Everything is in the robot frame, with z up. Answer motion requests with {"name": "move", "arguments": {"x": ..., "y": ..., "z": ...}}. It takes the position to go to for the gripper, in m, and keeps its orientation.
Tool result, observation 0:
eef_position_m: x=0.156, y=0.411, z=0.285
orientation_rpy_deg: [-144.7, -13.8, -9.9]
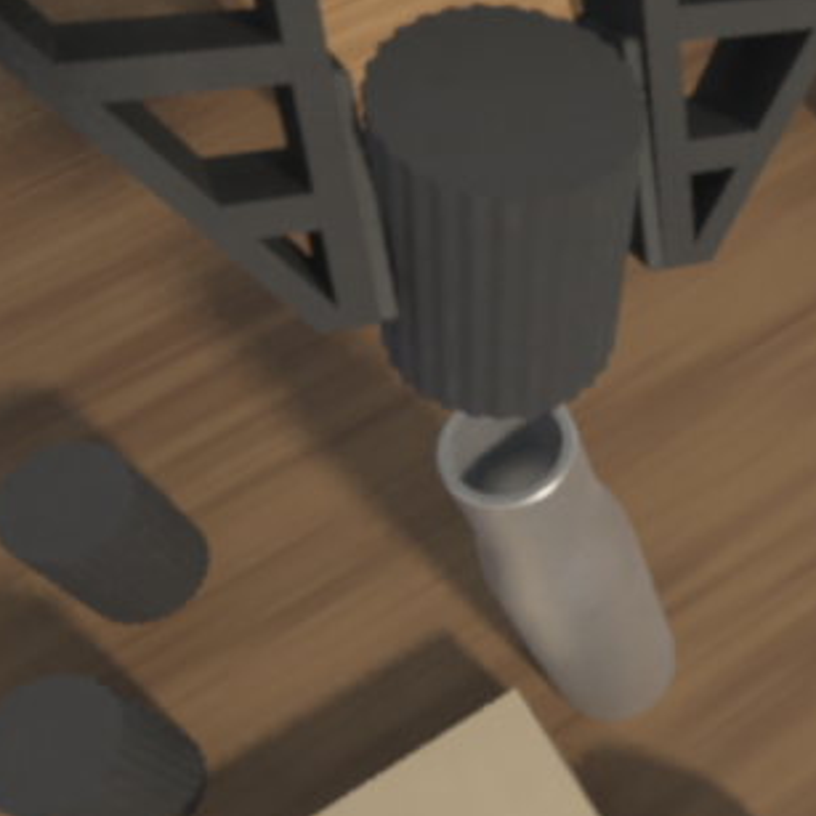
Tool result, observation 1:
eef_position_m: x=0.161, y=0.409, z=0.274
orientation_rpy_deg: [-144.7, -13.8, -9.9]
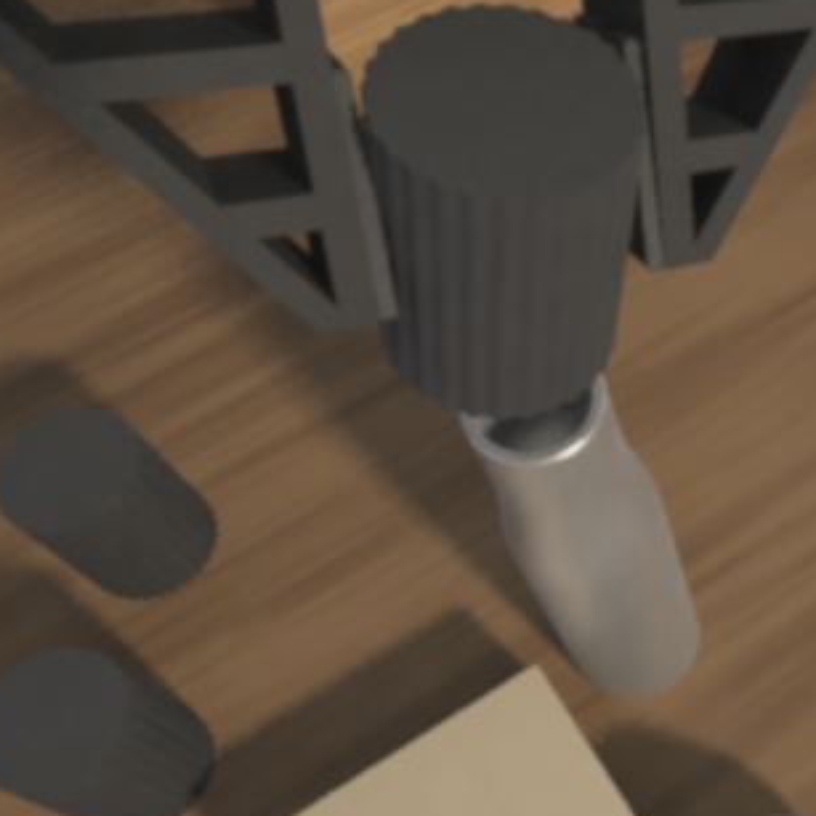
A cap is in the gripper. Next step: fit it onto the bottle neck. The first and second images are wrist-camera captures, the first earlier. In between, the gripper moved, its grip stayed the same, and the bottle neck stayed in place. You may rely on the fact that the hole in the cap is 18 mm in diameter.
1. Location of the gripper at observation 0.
x=0.156, y=0.411, z=0.285

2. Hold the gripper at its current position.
{"name": "move", "arguments": {"x": 0.161, "y": 0.409, "z": 0.274}}

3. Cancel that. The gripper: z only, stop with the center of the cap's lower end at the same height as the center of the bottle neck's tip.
{"name": "move", "arguments": {"x": 0.161, "y": 0.409, "z": 0.243}}
